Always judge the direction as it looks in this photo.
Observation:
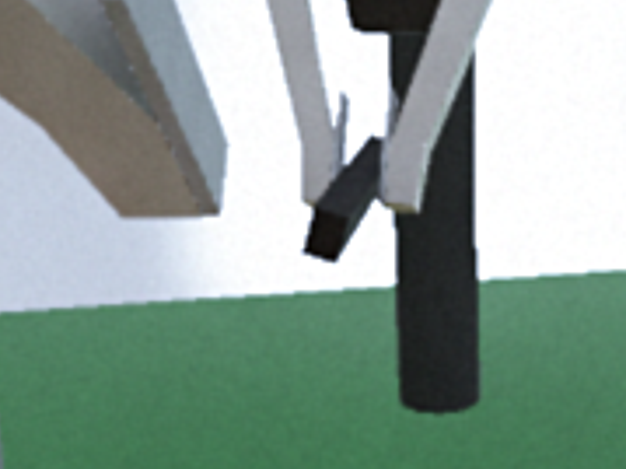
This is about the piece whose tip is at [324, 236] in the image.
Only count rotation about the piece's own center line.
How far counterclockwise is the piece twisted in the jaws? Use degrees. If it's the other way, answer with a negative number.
-17

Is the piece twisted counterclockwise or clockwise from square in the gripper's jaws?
Clockwise
